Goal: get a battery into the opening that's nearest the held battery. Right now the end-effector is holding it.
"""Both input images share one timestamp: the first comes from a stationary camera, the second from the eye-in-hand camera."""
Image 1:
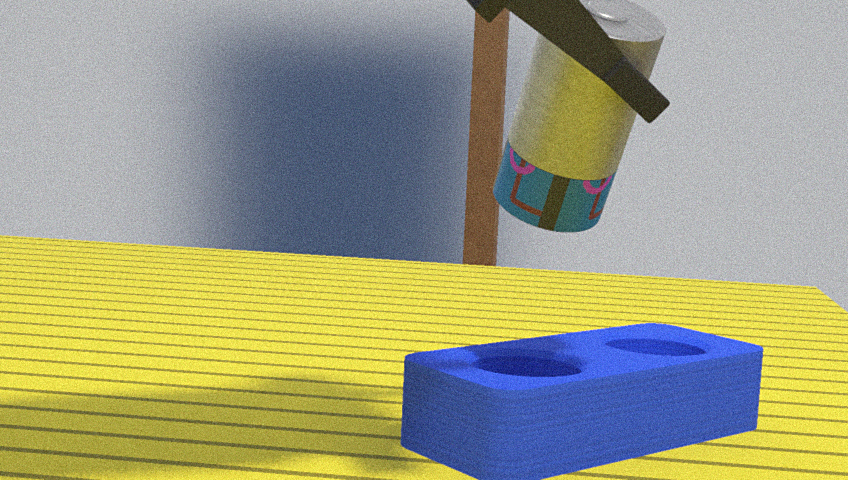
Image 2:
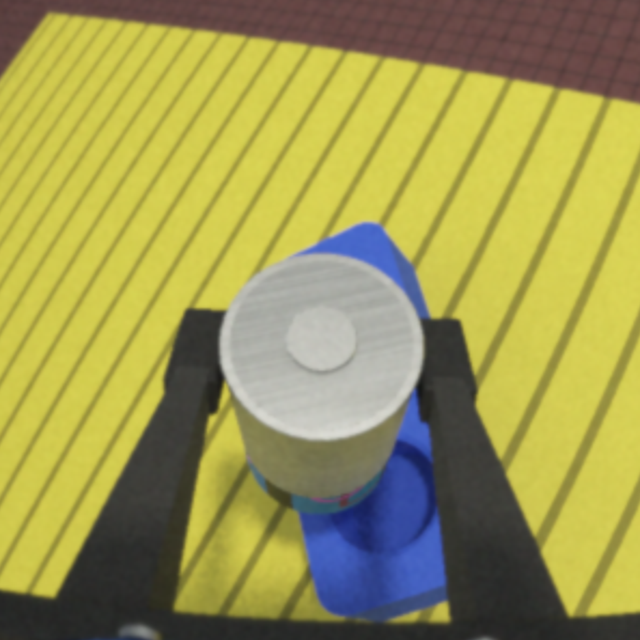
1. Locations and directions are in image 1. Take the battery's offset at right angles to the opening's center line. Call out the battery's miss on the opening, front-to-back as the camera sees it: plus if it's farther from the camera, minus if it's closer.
-4.1 mm
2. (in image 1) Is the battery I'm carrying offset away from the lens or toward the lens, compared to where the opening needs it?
It's offset toward the lens.
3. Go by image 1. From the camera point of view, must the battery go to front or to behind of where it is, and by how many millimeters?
To behind, 4.1 mm
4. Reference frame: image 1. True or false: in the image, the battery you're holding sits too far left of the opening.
False
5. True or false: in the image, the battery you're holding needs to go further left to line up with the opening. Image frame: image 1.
True
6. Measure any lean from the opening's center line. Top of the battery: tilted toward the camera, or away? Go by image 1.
Toward
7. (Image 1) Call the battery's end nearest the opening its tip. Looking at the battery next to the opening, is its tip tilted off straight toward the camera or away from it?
Its tip is tilted off away from the camera.
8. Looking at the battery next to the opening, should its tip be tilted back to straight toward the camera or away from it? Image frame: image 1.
Its tip should be tilted back toward the camera.
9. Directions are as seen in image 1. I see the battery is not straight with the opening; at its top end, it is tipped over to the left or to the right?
It is tipped to the right.
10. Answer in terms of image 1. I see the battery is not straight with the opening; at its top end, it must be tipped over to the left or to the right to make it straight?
It must be tipped to the left.
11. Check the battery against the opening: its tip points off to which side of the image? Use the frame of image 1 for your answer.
Left
